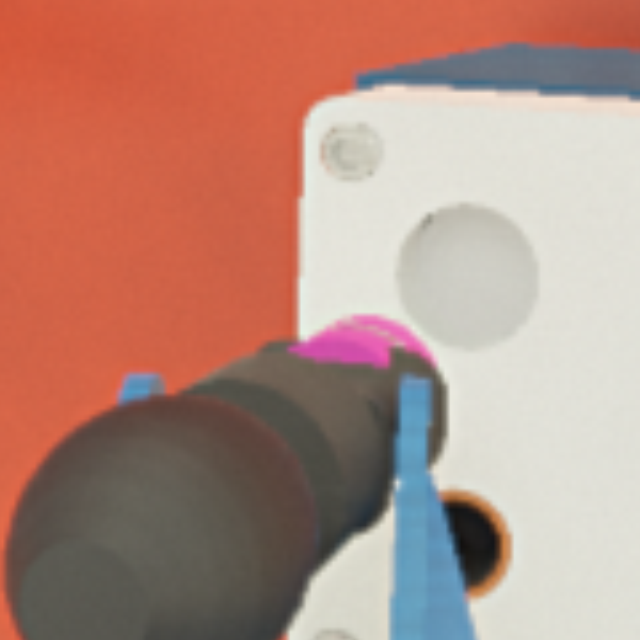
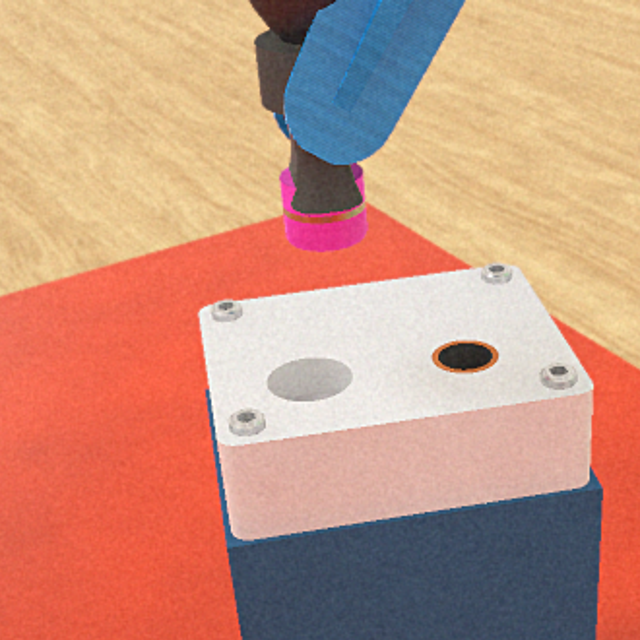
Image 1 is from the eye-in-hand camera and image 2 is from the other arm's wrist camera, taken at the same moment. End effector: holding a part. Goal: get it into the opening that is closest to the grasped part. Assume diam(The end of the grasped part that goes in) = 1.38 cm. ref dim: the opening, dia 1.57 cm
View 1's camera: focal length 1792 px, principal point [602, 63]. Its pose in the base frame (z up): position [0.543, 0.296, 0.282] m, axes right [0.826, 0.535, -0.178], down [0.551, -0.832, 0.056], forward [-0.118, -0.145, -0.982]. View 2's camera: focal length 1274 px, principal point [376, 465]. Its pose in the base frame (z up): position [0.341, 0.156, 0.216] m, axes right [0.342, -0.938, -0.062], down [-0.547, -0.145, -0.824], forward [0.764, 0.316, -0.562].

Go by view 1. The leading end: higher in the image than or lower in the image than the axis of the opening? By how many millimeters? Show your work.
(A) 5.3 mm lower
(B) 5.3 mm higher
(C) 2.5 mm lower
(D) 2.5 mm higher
Leading end at [371, 387], opening at [467, 277]
Gap along the axis ≈ 28.0 mm
Pushed straight in, it lands at [451, 326]
Its miss has a component of 49.2 px toward the bottom of the picture
Scale that way ≈ 9.36 px/mm
Offset = 49.2 / 9.36 = 5.3 mm
So: A
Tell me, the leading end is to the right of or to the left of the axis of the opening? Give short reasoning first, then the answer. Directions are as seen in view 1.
Leading end at [371, 387], opening at [467, 277]
Gap along the axis ≈ 28.0 mm
Pushed straight in, it lands at [451, 326]
Its miss has a component of 15.5 px to the left
Scale that way ≈ 9.17 px/mm
Offset = 15.5 / 9.17 = 1.7 mm
So: left
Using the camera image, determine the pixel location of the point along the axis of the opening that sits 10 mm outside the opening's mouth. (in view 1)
[442, 294]
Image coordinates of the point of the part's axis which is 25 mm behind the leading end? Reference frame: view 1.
[272, 463]
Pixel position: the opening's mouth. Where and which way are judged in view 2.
[309, 379]
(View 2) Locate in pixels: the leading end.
[326, 235]
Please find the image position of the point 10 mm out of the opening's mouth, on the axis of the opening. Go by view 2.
[304, 330]
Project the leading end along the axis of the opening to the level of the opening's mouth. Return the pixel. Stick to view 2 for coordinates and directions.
[339, 378]
